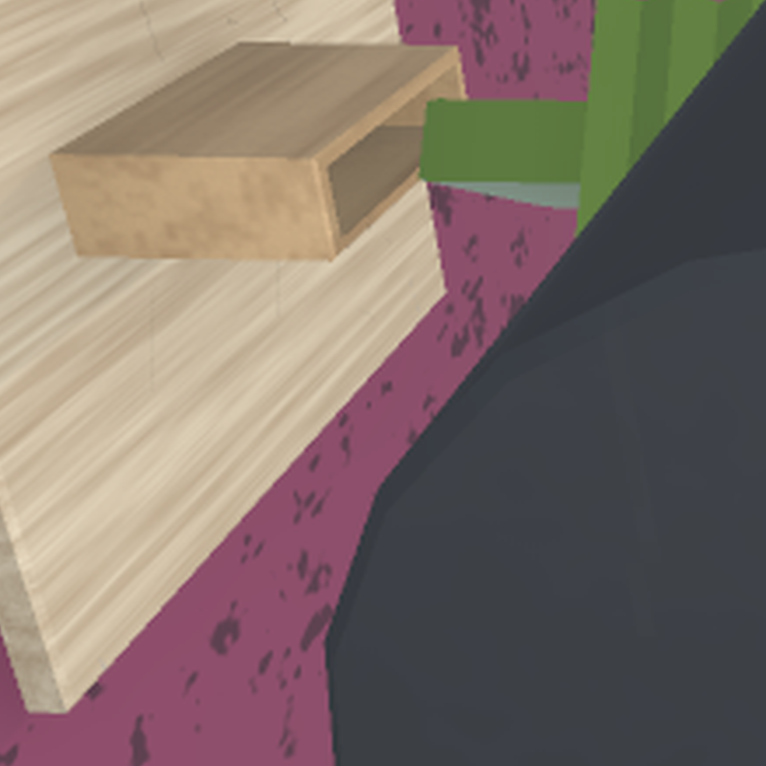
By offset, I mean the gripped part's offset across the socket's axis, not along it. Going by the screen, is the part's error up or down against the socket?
The error is down on the screen.
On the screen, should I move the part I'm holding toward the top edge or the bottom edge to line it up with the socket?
top
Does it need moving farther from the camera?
Yes.
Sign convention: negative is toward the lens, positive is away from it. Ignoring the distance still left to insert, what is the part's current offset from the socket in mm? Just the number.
-10.2
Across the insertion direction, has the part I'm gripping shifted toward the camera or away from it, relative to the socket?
It has shifted toward the camera.
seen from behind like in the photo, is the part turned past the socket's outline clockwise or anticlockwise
clockwise
